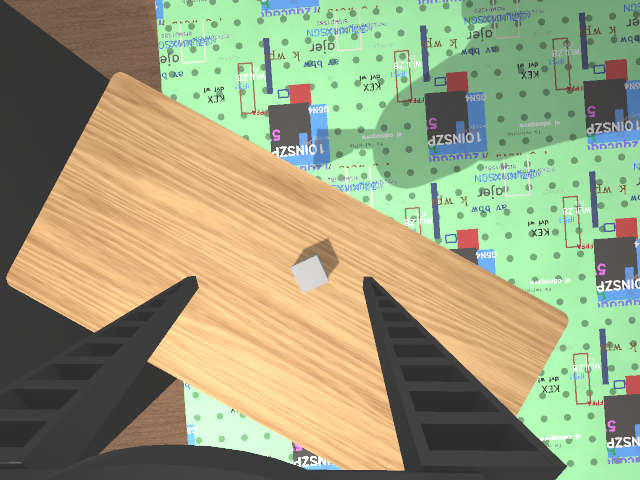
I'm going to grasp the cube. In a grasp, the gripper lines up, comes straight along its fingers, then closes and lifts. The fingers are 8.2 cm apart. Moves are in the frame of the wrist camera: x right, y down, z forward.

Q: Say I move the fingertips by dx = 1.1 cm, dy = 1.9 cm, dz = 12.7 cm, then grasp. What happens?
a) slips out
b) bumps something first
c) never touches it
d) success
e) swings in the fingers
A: d

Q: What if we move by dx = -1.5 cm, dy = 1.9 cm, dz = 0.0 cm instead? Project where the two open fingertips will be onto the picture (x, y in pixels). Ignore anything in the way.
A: [167, 320] and [332, 320]

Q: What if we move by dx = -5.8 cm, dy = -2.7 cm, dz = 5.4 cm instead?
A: [156, 231] and [269, 231]

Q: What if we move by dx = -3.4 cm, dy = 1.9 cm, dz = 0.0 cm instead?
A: [128, 321] and [294, 321]

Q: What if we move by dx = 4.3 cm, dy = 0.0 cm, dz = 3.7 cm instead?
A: [292, 272] and [418, 272]

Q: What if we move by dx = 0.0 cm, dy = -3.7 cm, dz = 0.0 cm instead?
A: [197, 206] and [363, 206]

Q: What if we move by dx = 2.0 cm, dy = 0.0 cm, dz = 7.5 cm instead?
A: [270, 265] and [371, 265]

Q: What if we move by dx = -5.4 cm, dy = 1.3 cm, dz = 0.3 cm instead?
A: [93, 306] and [254, 306]

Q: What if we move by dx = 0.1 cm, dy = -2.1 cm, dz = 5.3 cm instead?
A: [236, 239] and [350, 239]
